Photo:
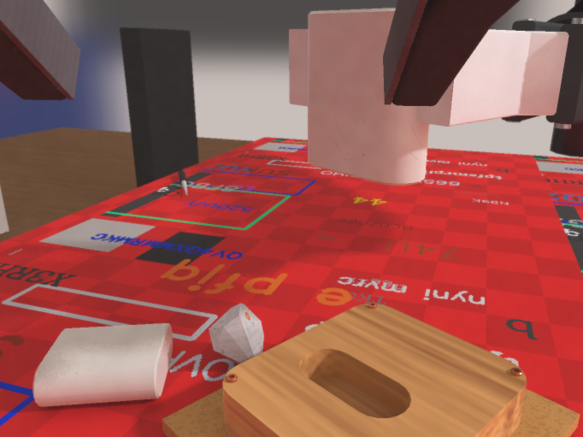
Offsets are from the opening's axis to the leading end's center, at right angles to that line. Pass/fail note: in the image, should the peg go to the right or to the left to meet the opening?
To the left
